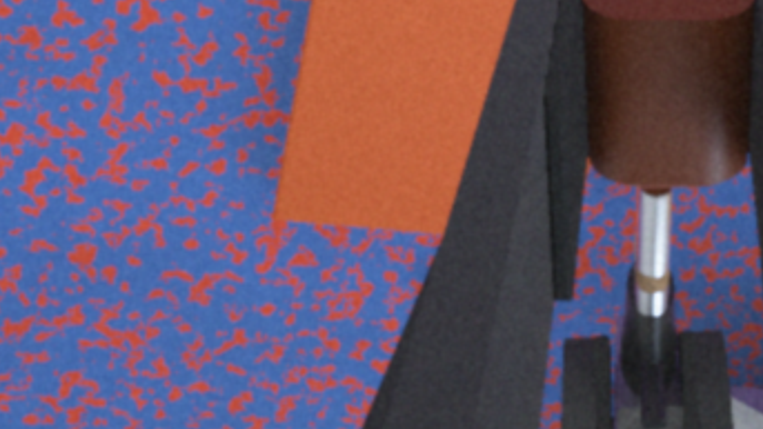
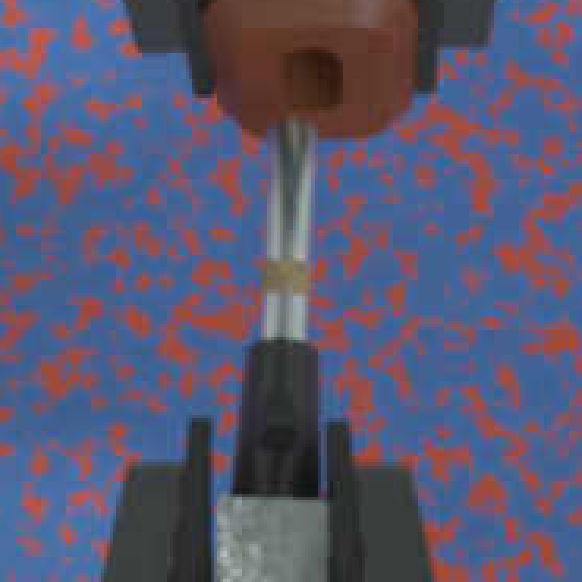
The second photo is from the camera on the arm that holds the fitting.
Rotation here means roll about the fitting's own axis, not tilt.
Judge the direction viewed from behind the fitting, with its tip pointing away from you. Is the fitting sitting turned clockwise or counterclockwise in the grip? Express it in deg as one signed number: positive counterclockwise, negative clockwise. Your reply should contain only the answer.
0

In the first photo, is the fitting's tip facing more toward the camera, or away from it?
Toward
